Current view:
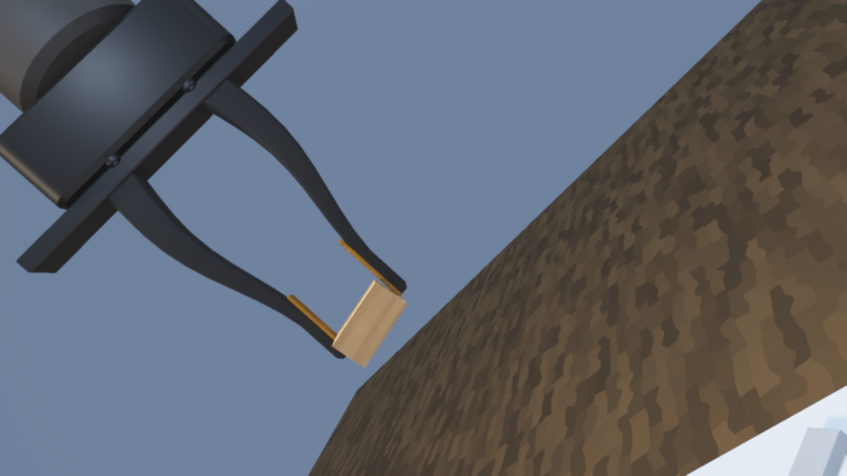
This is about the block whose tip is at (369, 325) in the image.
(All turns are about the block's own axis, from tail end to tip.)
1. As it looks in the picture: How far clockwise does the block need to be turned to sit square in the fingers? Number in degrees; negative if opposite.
+8
